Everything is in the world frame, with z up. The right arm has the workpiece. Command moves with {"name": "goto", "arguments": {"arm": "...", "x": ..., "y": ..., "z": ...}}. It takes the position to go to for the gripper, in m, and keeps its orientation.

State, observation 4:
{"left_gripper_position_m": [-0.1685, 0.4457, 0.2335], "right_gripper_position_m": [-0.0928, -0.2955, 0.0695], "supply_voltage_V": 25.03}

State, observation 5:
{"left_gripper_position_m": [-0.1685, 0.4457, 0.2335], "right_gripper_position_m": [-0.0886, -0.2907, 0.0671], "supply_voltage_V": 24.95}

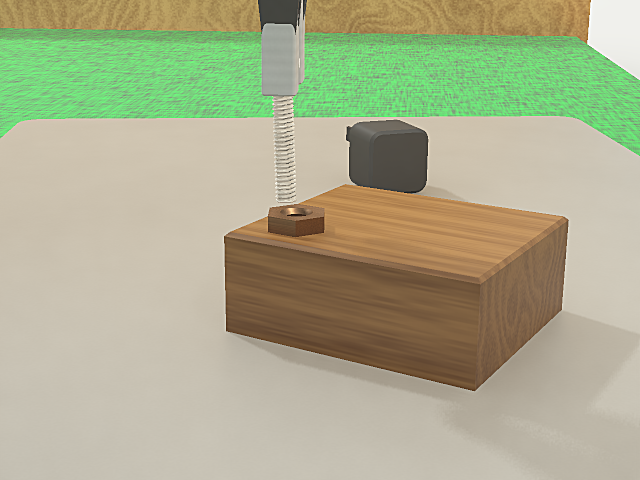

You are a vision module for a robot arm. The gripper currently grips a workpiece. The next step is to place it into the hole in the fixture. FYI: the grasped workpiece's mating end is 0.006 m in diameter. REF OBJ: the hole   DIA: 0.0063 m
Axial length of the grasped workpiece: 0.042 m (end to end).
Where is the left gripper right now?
[-0.1685, 0.4457, 0.2335]

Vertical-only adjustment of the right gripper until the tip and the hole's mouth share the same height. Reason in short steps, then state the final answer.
Now at [-0.0886, -0.2907, 0.0671]
Move by [0.0000, 0.0000, -0.0019]
x: -0.0886 + 0.0000 = -0.0886
y: -0.2907 + 0.0000 = -0.2907
z: 0.0671 - 0.0019 = 0.0652
Final answer: {"name": "goto", "arguments": {"arm": "right", "x": -0.0886, "y": -0.2907, "z": 0.0652}}

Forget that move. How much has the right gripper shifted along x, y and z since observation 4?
[0.0042, 0.0048, -0.0024]

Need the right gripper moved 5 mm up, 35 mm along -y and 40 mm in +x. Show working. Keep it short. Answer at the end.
Now at [-0.0886, -0.2907, 0.0671]
Move by [0.0400, -0.0350, 0.0050]
x: -0.0886 + 0.0400 = -0.0486
y: -0.2907 - 0.0350 = -0.3257
z: 0.0671 + 0.0050 = 0.0721
Final answer: {"name": "goto", "arguments": {"arm": "right", "x": -0.0486, "y": -0.3257, "z": 0.0721}}
